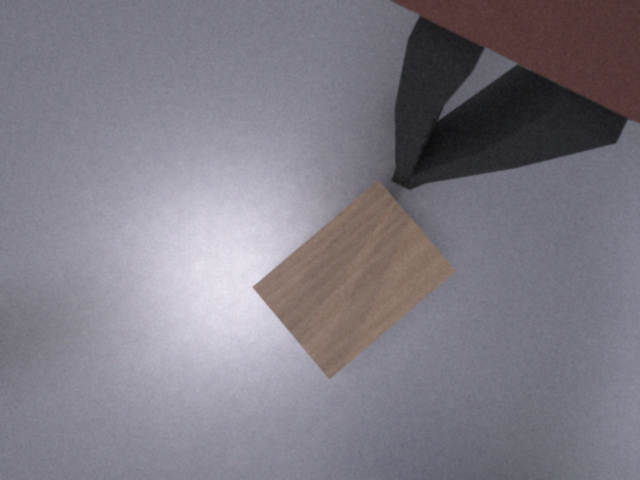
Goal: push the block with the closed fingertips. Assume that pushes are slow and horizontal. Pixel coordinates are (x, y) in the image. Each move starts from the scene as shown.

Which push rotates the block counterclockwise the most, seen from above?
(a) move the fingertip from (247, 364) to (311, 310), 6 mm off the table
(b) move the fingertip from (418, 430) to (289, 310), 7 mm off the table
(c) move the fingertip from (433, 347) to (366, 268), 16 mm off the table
(c)

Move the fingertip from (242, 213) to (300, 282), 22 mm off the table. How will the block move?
It slides, and turns counterclockwise by about 20° (seen from above).

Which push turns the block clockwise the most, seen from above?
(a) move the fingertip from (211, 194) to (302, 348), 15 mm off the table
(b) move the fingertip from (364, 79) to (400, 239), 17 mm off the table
(b)

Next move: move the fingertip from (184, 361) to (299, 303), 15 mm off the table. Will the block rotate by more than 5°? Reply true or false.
false

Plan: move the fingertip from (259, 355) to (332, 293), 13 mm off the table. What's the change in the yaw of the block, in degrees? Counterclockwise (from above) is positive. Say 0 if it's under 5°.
0

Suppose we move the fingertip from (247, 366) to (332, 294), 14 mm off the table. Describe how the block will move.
It slides along with almost no turn.
